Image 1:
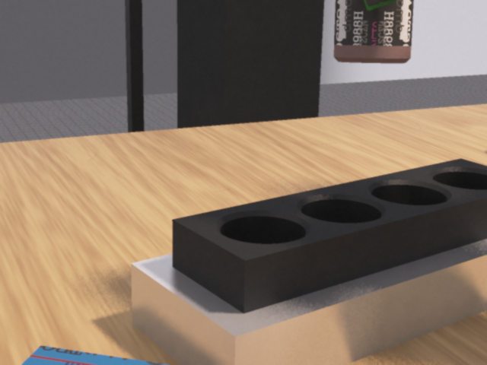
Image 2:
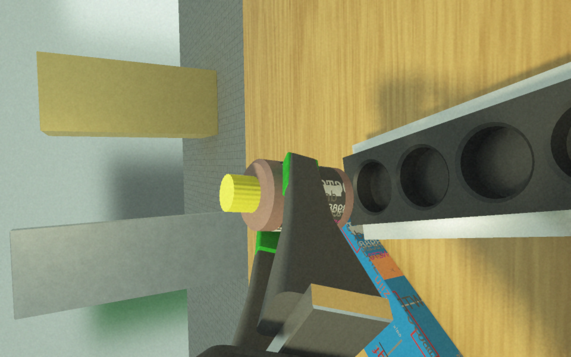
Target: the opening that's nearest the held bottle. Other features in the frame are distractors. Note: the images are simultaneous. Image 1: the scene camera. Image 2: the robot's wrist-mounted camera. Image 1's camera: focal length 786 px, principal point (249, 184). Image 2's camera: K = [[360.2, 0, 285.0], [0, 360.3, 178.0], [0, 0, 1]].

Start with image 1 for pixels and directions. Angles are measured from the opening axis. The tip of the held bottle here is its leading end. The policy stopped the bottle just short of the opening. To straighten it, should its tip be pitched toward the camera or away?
Its tip should be pitched away from the camera.
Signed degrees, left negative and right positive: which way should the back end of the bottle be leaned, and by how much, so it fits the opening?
+2°
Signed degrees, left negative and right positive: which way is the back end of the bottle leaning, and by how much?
-2°
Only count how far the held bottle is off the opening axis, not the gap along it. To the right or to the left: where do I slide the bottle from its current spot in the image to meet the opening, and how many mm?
To the left, 8.8 mm
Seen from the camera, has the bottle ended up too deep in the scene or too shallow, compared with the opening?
Too shallow
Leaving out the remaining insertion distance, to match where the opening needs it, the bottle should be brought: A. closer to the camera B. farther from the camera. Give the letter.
B
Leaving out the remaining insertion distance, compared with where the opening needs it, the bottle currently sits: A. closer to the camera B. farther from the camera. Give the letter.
A
